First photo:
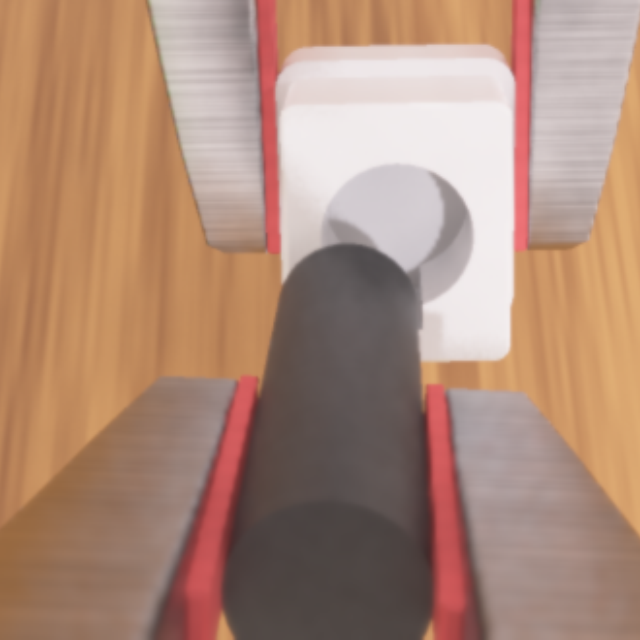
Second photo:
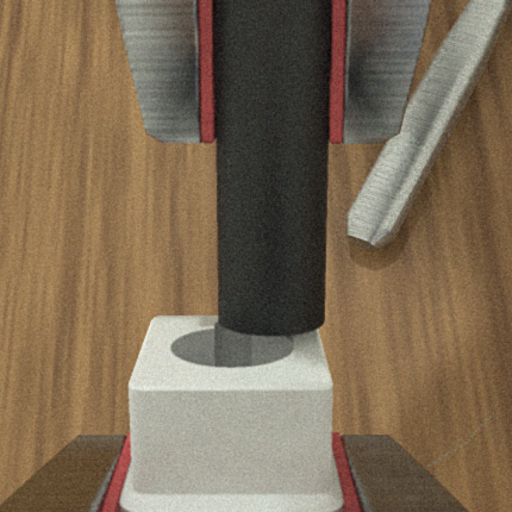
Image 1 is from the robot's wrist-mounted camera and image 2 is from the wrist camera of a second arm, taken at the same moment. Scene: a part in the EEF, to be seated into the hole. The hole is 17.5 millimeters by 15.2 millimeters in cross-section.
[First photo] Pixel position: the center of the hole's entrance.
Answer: (397, 237)
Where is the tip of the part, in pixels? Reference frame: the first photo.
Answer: (347, 309)
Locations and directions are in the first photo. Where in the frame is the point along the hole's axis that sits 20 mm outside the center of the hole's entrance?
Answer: (399, 311)
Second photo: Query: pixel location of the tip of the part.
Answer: (271, 319)
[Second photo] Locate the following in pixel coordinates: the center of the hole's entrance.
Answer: (232, 346)
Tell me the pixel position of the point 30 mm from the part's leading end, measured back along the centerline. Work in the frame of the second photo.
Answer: (272, 84)
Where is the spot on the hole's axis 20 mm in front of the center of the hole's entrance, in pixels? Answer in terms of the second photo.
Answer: (230, 184)
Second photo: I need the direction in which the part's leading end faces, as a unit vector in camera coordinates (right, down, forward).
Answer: [0.01, 0.97, 0.26]
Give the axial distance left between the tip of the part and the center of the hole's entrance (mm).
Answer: 1.2 mm
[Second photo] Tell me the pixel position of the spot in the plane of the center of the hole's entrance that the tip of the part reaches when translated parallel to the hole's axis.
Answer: (271, 328)
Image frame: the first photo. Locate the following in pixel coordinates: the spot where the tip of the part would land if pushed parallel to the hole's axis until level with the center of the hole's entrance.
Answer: (348, 304)
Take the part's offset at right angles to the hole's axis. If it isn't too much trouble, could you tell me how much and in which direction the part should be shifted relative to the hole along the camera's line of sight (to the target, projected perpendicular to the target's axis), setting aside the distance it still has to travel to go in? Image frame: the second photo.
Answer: 7.1 mm toward the camera
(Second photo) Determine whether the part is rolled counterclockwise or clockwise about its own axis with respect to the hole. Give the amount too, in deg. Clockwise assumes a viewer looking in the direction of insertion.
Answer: Clockwise, 3°
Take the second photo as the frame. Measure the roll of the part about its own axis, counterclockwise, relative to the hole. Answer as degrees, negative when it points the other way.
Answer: -3
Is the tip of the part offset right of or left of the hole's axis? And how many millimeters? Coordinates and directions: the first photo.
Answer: Left, 4.7 mm
